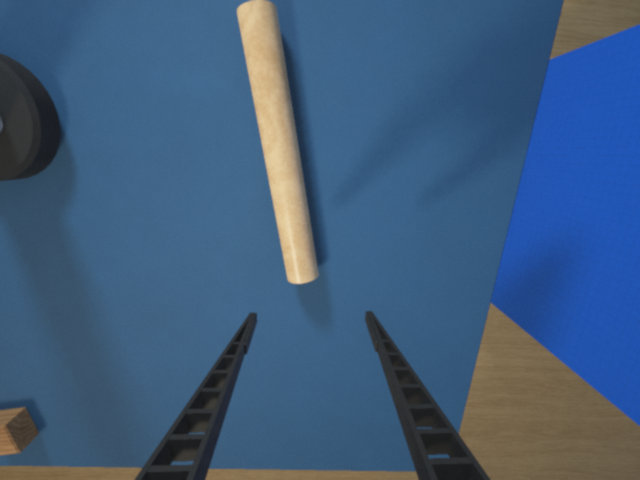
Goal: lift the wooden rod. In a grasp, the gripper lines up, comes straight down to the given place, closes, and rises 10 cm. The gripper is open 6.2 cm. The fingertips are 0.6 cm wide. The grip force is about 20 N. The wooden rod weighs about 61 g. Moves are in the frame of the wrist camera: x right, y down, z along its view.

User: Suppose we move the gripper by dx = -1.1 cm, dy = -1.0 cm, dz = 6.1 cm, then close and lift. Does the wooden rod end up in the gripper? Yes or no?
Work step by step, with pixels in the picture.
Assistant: Open fingertips: [259, 284] and [339, 283]
Their height above the table: 3.1 cm
Way in: clear.
Between the pads: nothing. They close 0.5 cm short of it.
Answer: No
